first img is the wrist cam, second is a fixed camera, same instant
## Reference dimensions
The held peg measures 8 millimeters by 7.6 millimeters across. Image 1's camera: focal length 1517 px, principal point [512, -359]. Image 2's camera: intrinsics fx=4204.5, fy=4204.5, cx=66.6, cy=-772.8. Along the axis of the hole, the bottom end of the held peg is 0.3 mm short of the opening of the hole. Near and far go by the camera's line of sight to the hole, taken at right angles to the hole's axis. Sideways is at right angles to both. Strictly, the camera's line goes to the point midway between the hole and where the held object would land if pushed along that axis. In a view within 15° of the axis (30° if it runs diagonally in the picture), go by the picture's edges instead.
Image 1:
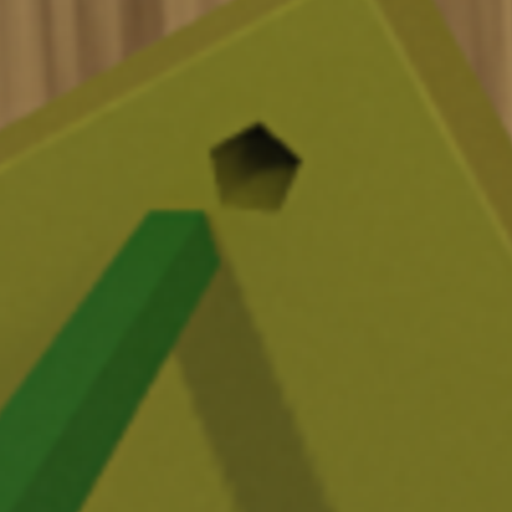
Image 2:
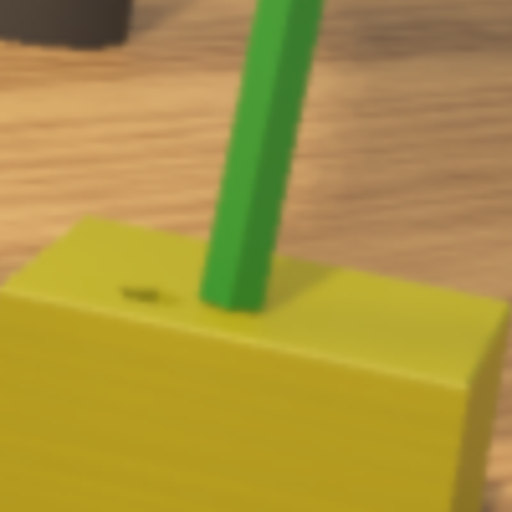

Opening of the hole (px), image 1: [254, 169]
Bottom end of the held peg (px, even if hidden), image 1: [178, 245]
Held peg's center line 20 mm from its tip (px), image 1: [106, 355]
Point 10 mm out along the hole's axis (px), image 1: [231, 212]
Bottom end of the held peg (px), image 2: [230, 305]
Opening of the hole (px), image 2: [152, 296]
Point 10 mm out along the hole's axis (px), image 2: [165, 213]
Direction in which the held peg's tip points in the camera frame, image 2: [-0.20, 0.98, -0.02]
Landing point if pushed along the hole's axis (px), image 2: [229, 308]
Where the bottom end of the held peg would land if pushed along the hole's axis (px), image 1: [179, 244]
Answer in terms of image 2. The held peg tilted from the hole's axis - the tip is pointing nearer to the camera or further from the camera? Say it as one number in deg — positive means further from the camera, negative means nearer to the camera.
0
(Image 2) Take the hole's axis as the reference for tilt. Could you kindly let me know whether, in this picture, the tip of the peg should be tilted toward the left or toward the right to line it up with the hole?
The tip should be tilted toward the right.
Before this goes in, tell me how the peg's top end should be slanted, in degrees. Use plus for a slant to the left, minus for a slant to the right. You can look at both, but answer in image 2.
+2°
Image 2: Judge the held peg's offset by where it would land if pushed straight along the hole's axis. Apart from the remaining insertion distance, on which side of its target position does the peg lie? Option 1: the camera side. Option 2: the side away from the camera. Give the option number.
2
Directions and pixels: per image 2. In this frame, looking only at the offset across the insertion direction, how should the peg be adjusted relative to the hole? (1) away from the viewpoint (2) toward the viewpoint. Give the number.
2
